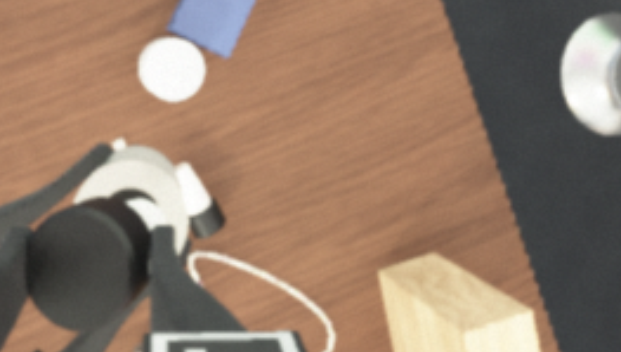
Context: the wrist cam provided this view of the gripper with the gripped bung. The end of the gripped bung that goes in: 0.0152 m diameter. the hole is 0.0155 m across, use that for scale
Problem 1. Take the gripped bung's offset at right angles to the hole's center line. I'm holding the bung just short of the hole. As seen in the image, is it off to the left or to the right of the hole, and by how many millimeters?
To the right, 3 mm
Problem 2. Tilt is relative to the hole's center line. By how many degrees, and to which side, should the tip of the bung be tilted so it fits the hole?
15° to the left
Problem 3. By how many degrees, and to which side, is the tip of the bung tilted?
15° to the right
